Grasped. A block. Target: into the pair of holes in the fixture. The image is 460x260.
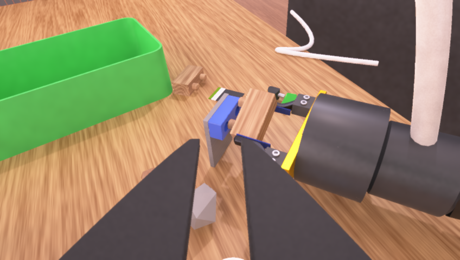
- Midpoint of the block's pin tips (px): (234, 112)
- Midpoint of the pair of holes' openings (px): (232, 118)
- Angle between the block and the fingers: 0 deg
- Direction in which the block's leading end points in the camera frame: [-0.88, -0.27, 0.38]

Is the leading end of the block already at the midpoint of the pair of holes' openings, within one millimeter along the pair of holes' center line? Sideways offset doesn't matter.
Yes
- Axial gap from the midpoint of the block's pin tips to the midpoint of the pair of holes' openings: 0.9 mm
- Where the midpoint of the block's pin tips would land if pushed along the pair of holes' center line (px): (233, 112)
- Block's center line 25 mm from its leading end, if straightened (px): (262, 119)

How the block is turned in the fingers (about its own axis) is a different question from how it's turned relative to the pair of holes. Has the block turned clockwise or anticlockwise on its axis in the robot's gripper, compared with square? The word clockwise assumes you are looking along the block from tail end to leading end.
Anticlockwise

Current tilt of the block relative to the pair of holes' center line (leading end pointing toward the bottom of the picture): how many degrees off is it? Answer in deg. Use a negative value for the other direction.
-2

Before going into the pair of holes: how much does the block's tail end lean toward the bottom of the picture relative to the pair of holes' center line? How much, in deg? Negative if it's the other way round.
2

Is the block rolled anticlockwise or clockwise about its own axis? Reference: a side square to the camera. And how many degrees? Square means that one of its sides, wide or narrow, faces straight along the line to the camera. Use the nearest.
Clockwise, 22 deg

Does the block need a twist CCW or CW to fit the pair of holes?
It needs a 25° twist CW.

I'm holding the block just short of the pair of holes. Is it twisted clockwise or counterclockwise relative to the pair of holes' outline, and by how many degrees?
Counterclockwise, 25 degrees.
